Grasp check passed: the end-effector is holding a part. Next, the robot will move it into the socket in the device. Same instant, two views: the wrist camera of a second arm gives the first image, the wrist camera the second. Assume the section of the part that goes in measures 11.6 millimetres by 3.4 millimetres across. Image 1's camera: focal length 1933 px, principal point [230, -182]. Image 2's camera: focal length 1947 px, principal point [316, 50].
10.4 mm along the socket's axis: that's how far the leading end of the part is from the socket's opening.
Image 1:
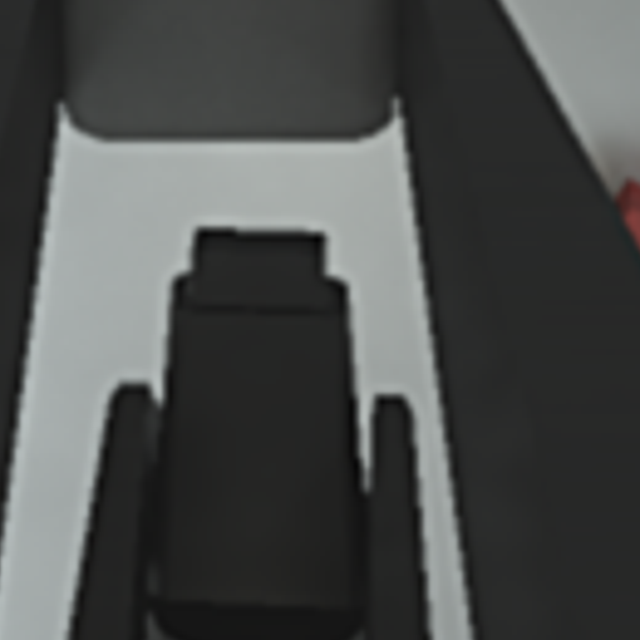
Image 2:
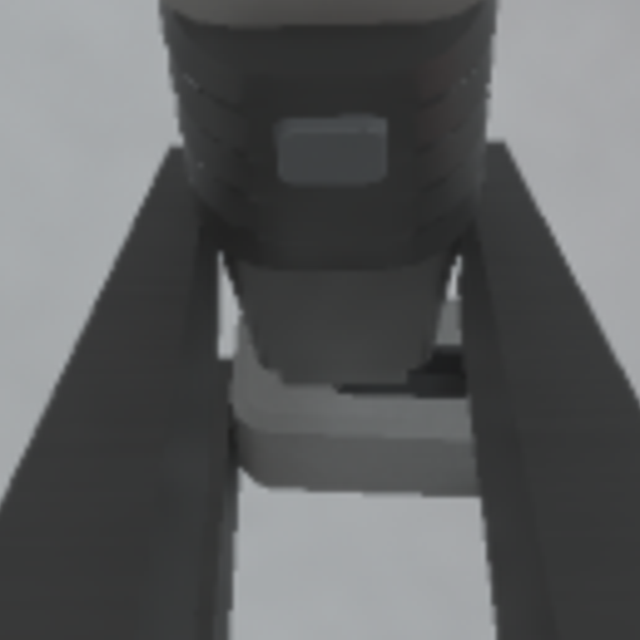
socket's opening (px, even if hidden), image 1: [197, 104]
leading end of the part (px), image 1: [259, 240]
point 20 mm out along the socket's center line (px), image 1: [199, 285]
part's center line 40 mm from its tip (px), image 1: [259, 578]
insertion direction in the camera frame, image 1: [0.00, -0.88, -0.48]
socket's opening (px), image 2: [402, 369]
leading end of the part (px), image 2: [345, 368]
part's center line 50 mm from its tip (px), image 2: [332, 80]
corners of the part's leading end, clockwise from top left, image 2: [284, 353], [405, 350], [406, 383], [284, 386]
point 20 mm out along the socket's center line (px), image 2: [405, 272]
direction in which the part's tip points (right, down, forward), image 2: [0.03, 0.54, 0.84]
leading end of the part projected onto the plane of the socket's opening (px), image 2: [346, 415]
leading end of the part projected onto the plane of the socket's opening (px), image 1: [260, 142]
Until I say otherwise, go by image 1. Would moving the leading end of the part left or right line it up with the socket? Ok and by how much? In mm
left, 5.2 mm
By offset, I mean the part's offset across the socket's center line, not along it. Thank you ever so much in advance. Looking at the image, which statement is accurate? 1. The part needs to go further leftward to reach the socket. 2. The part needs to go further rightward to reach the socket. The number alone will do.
1
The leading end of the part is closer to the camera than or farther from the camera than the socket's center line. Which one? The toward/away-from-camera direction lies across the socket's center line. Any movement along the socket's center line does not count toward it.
closer
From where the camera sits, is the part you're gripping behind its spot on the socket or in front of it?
In front
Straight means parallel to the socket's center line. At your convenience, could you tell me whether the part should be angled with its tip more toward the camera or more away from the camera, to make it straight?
Toward
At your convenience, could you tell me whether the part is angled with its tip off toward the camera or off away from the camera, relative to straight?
Away
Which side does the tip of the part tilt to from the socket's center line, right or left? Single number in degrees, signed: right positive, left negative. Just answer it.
0
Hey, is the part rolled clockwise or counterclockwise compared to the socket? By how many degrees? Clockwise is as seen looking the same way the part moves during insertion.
counterclockwise, 4°
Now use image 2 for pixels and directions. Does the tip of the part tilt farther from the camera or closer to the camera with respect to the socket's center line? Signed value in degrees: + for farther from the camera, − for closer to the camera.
2
